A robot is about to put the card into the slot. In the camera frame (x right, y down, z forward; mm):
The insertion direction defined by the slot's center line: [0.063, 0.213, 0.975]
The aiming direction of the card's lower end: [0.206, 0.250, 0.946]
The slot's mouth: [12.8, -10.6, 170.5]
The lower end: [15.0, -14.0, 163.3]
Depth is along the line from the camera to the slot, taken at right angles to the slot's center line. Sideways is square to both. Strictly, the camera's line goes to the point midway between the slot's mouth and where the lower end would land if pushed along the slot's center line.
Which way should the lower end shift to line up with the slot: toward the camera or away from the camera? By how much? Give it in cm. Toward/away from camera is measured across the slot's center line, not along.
Toward, 0.2 cm
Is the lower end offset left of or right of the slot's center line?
Right
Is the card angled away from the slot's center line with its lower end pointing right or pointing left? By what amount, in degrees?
Right, 8 deg
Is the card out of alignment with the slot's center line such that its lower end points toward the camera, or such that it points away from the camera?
Toward
